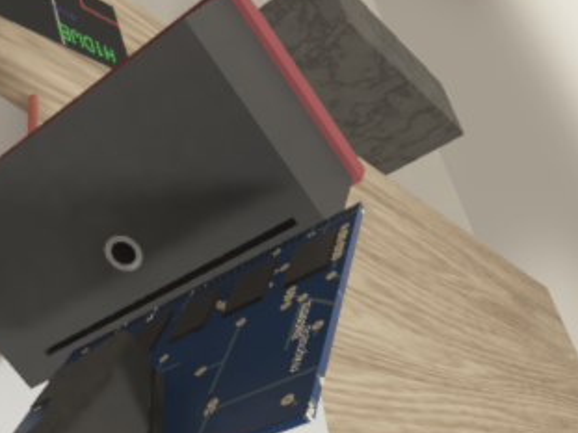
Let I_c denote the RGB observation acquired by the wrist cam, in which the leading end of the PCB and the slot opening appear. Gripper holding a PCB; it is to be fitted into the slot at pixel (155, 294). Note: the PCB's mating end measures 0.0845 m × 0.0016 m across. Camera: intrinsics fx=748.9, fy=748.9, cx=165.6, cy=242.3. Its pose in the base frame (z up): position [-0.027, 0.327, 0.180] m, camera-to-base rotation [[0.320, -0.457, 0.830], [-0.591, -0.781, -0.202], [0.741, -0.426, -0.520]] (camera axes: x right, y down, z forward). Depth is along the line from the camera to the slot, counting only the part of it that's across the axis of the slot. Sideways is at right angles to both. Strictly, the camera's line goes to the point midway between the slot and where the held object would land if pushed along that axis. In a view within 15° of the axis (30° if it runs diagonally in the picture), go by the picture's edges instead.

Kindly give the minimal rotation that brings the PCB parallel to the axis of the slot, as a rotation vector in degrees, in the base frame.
[0, 0, 0]
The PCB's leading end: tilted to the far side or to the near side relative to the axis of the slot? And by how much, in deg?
0°
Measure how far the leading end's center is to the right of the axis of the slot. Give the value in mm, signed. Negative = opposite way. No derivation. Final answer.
8.3
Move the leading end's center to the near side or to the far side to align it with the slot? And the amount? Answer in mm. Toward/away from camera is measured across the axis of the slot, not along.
16.7 mm to the far side
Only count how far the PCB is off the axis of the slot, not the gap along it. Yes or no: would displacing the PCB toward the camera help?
No
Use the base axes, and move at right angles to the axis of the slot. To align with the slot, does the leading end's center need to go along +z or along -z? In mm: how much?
18.6 mm -z
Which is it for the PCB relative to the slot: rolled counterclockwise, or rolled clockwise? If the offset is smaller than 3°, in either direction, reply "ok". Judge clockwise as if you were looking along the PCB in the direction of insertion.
ok
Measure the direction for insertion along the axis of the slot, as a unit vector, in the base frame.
[1.00, 0.00, 0.00]
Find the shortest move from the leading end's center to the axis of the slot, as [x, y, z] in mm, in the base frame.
[0.0, 0.2, -18.6]
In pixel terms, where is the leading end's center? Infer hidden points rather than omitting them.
(200, 287)
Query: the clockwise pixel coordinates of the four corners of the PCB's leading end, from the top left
(78, 347), (352, 205), (356, 211), (82, 352)
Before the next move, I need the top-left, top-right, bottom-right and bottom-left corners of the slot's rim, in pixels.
(46, 348), (287, 219), (292, 227), (51, 354)
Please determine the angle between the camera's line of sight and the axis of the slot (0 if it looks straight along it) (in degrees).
38
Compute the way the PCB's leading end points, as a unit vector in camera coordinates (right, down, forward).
[0.32, -0.46, 0.83]
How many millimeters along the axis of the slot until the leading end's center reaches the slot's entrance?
10.7 mm
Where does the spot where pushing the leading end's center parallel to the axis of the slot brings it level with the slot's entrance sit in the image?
(213, 265)
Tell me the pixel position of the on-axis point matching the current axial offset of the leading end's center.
(141, 317)
